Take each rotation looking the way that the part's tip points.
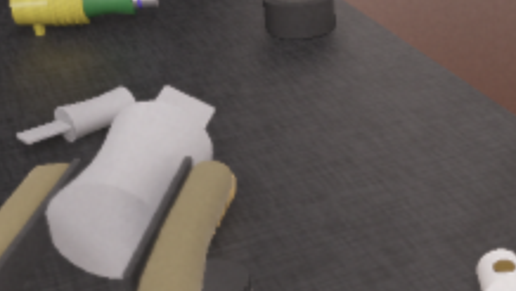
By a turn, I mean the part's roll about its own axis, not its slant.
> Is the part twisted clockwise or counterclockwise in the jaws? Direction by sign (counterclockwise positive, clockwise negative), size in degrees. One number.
-30

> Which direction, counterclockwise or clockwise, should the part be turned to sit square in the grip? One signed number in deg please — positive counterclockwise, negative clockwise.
+30
